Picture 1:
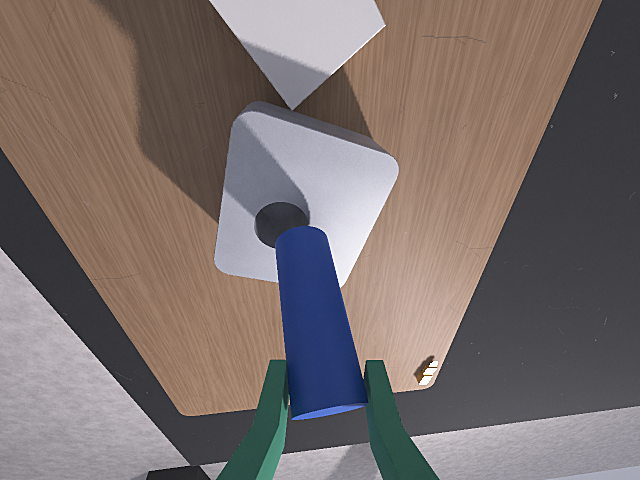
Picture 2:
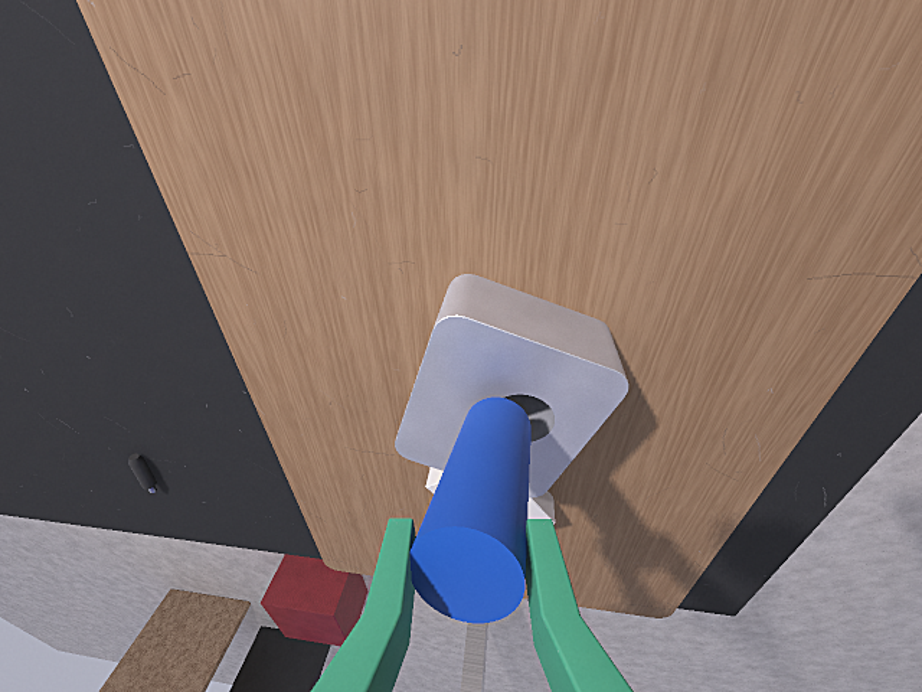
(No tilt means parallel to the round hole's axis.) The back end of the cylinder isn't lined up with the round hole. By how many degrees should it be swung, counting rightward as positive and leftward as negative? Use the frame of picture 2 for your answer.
+3°
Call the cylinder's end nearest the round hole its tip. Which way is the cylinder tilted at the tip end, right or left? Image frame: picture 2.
Right
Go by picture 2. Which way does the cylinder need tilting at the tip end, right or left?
Left
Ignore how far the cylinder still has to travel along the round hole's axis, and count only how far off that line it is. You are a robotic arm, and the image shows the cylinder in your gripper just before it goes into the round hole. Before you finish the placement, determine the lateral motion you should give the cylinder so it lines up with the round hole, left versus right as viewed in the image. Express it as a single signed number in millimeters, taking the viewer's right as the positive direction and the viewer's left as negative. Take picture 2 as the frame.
+10.8 mm
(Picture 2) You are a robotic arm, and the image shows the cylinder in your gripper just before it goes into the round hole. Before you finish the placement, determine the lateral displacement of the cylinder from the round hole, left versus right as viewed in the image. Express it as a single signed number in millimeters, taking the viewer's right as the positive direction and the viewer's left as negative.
-10.8 mm
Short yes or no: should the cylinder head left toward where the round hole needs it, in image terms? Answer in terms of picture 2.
No
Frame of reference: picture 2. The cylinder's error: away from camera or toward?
Toward the camera.
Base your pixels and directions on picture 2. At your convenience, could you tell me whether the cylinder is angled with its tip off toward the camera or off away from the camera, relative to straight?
Away
